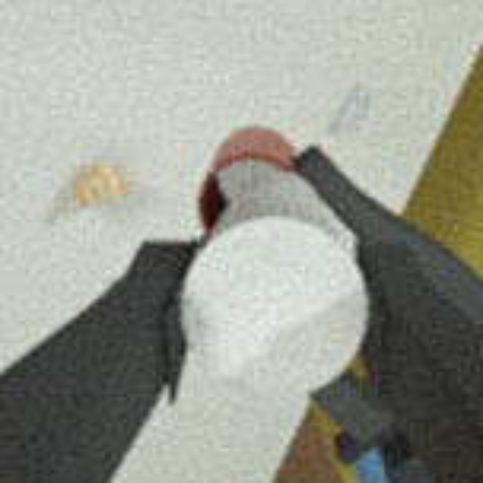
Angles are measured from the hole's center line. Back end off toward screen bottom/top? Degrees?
Toward screen top, 7°
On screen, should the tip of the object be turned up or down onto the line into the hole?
up
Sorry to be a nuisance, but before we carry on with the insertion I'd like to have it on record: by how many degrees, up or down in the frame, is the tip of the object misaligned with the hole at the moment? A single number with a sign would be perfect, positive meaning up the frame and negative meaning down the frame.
-7°
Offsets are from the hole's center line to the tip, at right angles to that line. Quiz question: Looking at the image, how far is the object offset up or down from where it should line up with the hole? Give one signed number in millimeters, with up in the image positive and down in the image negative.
-2.3 mm
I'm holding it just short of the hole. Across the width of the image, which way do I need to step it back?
To the left.
